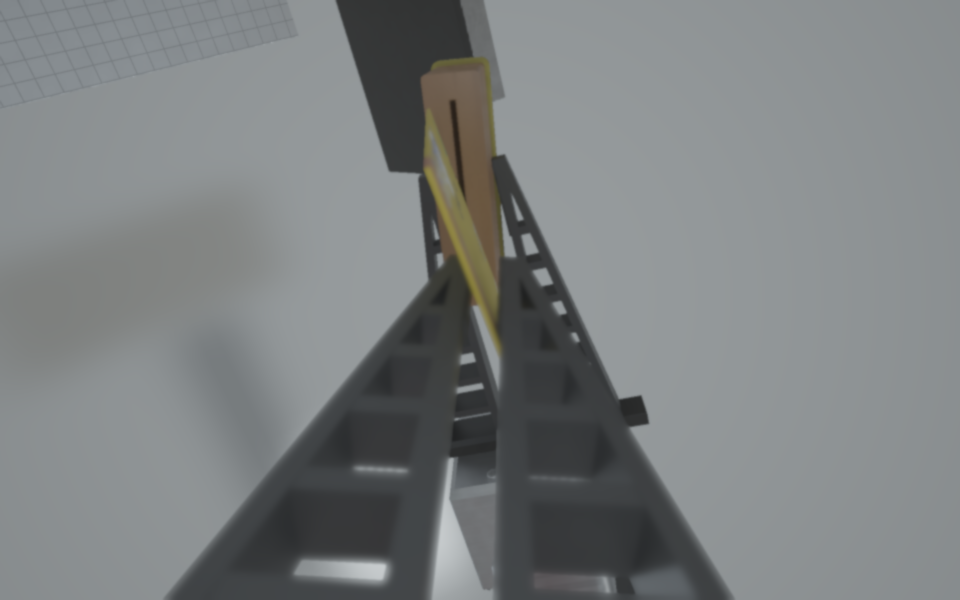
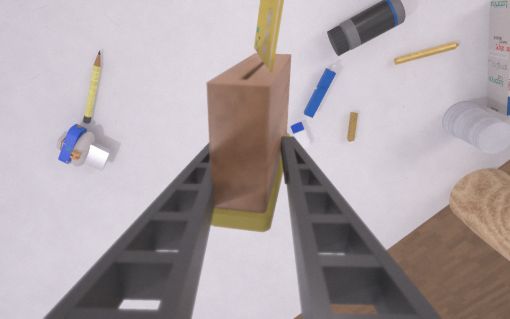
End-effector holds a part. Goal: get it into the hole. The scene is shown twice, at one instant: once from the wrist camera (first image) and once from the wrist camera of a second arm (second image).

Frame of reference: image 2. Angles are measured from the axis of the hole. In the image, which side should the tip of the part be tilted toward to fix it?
Right
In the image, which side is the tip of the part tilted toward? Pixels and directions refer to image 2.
Left
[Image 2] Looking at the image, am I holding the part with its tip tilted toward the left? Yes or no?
Yes
